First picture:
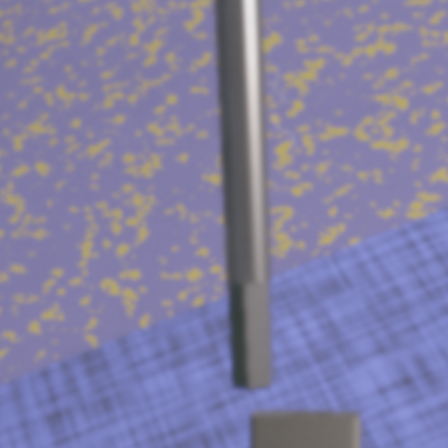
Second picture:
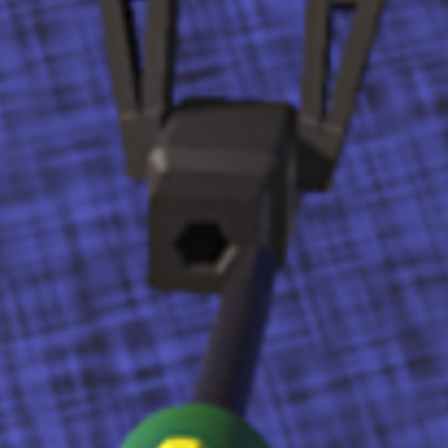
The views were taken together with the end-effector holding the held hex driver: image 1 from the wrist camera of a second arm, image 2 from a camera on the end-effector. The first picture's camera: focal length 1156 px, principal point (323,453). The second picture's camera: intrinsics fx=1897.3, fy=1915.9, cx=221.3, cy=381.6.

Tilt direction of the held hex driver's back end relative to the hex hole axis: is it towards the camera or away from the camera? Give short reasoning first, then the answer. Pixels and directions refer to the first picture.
Tip at (253,387)
30 mm back along its center line: (240,57)
If it were straight, that would be at (255,63)
The difference has a component of 7.4 px towards the camera
At about 2.62 px/mm, that's 7.4 / 2.62 = 2.8 mm
Its back end leans asin(2.8 / 30) = 5° that way, so its tip points away from the camera
=> Towards
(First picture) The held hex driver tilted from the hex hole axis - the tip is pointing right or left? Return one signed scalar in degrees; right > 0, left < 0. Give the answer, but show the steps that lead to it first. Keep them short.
Tip at (253,387)
30 mm back along its center line: (240,57)
If it were straight, that would be at (255,63)
The difference has a component of 14.6 px left
At about 10.96 px/mm, that's 14.6 / 10.96 = 1.3 mm
Its back end leans asin(1.3 / 30) = 2° that way, so its tip points right
=> +2
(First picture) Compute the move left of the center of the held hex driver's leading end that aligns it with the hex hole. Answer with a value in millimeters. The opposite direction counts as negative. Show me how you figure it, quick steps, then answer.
Tip at (253,387), hex hole at (306,412)
Gap along the axis ≈ 2.3 mm
Pushed straight in, it lands at (253,411)
Its miss has a component of 53.0 px left
Scale that way ≈ 10.52 px/mm
Offset = 53.0 / 10.52 = 5.0 mm
=> -5.0
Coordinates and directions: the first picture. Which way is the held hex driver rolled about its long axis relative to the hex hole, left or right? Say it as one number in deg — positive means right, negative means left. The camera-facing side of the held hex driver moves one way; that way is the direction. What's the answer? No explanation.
+24
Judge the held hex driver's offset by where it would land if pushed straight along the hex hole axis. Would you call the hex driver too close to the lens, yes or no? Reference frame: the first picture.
No
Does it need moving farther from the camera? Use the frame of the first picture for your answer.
No.
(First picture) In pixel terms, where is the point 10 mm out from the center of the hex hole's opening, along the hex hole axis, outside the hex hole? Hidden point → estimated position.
(307,306)
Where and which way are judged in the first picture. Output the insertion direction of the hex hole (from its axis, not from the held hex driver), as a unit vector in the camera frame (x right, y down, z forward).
[-0.01, 1.00, 0.10]
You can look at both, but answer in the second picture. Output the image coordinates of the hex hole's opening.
(203,246)
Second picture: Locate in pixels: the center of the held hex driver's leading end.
(256,265)
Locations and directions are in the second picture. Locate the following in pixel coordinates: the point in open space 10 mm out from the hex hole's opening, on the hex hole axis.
(186,292)
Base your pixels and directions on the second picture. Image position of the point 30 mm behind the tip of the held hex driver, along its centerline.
(222,392)
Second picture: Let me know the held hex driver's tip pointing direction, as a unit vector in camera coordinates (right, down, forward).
[0.10, -0.37, 0.92]
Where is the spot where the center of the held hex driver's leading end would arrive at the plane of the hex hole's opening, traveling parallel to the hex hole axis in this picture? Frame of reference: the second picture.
(259,254)
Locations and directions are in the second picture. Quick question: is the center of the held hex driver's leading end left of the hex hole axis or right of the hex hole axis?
Right
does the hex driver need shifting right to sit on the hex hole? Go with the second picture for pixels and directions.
no
